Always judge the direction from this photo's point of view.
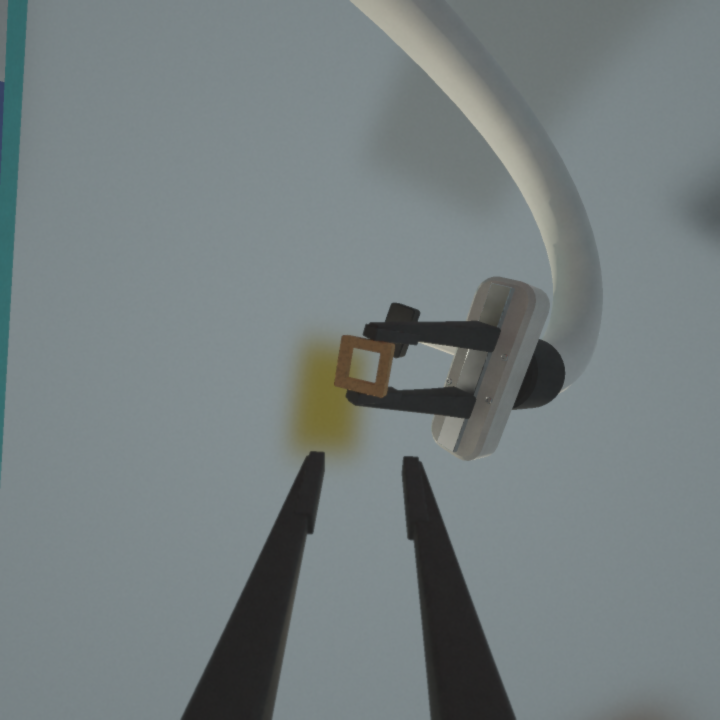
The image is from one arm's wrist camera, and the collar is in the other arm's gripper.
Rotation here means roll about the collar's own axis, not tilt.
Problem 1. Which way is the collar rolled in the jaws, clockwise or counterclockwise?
counterclockwise
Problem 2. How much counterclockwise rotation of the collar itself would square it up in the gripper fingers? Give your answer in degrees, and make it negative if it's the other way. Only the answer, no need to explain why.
-7
